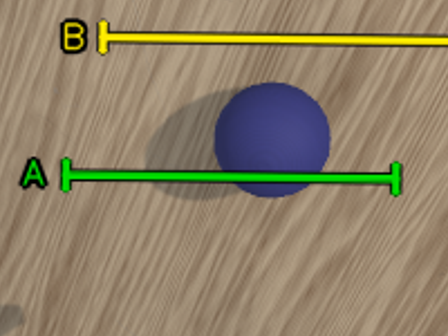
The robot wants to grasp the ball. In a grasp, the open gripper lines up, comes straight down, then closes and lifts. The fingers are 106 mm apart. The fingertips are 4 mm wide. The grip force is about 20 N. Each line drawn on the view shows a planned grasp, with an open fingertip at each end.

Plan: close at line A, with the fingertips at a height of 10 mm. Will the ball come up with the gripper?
No
